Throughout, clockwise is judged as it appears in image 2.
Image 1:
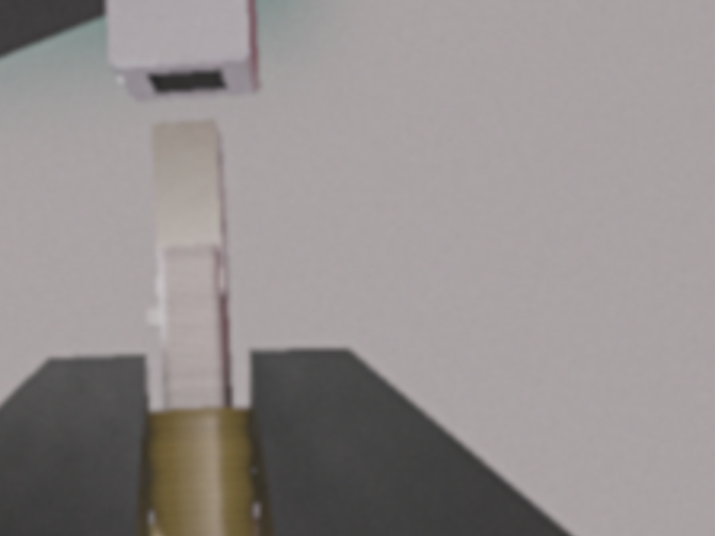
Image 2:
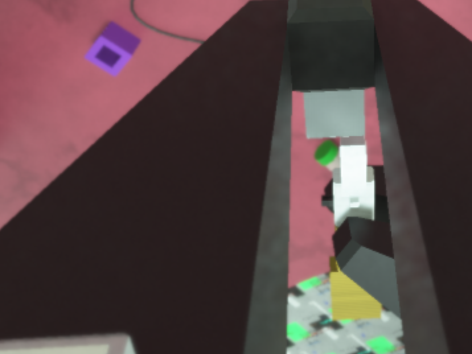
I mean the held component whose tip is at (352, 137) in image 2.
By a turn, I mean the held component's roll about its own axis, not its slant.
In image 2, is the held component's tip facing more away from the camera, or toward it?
Toward
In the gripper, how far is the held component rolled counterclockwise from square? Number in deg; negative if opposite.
-6
